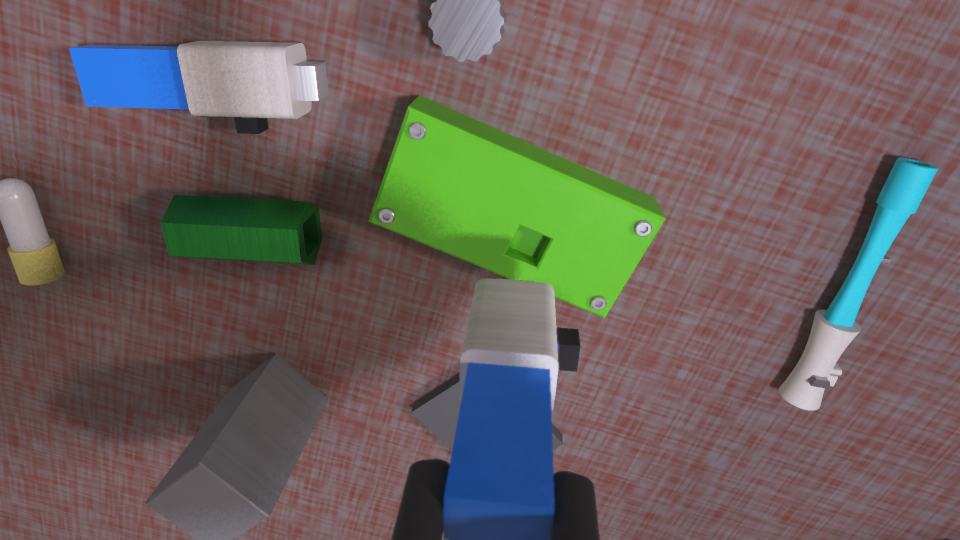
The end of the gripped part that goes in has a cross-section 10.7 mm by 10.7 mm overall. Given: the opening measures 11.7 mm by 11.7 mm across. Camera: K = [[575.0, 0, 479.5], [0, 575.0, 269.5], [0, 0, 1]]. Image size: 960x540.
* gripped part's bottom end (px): (514, 294)
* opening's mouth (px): (528, 247)
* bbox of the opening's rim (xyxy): [505, 225, 551, 267]
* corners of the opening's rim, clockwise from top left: (519, 225), (551, 239), (536, 267), (505, 254)
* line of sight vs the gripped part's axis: 29°
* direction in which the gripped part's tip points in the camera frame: [0.09, -0.45, 0.89]
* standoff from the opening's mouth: 29.4 mm
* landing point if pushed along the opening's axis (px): (517, 253)

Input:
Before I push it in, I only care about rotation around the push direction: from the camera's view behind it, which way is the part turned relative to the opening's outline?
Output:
Counterclockwise

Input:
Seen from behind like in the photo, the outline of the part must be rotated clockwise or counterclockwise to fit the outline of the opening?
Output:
clockwise

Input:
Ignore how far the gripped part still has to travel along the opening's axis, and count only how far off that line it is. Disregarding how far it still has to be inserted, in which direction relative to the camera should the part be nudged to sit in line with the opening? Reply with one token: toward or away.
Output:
toward

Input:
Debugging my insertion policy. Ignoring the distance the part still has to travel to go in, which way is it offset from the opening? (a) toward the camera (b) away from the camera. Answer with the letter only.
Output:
b

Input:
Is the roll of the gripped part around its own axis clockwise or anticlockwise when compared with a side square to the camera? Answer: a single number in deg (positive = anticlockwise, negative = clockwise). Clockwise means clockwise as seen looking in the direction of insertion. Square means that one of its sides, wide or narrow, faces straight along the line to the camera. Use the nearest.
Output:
0
